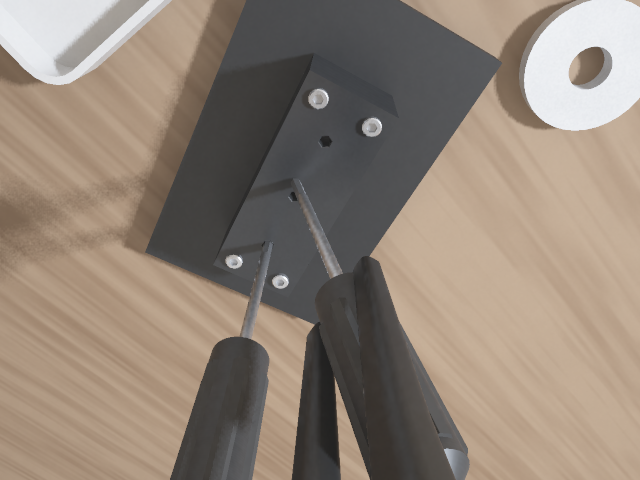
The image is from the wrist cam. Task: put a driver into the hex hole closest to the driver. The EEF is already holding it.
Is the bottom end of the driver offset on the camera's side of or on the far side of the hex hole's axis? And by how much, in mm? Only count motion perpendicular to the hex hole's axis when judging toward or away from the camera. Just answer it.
5.1 mm to the camera's side
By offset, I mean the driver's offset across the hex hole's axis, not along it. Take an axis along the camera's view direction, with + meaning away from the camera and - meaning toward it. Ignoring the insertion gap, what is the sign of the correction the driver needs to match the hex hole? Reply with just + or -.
+
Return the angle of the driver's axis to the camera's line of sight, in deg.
29
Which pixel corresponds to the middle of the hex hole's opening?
(294, 196)
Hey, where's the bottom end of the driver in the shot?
(295, 182)
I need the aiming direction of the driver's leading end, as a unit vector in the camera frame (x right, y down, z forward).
[-0.24, -0.54, 0.81]
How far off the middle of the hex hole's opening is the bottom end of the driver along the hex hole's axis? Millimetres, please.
0.5 mm
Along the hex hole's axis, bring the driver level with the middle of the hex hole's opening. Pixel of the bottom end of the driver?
(295, 181)
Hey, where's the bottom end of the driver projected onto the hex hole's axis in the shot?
(294, 197)
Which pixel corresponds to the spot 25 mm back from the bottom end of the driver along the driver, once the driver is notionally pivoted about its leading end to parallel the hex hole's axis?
(287, 222)
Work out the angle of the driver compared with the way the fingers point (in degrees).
16
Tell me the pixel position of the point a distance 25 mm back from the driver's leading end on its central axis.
(314, 225)
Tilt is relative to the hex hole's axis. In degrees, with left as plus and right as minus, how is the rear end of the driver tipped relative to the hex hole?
-16°
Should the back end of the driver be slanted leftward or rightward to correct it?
It should be slanted leftward.
